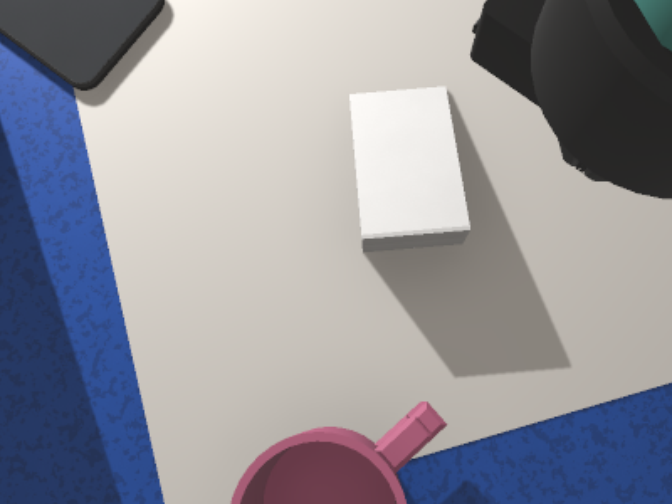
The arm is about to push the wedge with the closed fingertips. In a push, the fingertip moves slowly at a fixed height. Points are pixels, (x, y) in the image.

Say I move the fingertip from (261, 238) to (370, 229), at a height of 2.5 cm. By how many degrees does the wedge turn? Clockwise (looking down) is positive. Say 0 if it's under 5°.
-13
